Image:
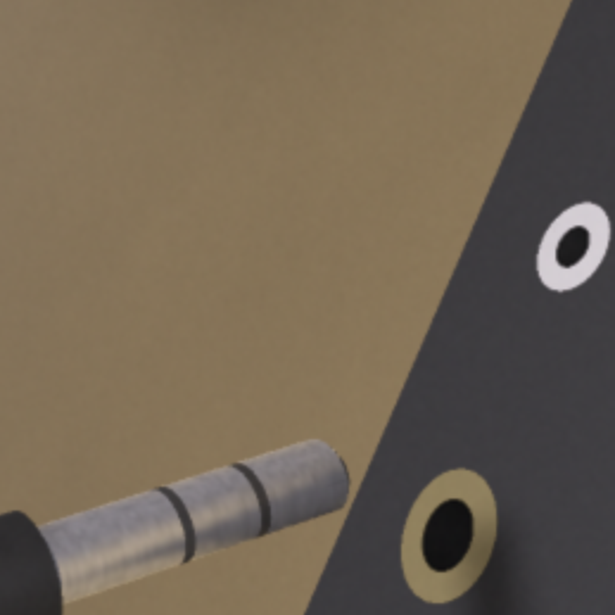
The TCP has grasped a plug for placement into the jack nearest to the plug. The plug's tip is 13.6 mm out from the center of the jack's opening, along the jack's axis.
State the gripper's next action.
Tilt the plug's rear end 34 degrees up in the image and 9 degrees farther from the camera, pivoting on its tip. Move the plug 1.2 mm down in the image and 0.8 mm farther from the camera. Then guide it straight in.
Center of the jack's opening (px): x=447, y=535
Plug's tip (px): x=332, y=471
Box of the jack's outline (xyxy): [421, 498, 474, 572]
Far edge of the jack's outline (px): x=425, y=525
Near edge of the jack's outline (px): x=471, y=545
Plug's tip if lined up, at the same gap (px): x=322, y=482
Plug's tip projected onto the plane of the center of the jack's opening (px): x=458, y=524
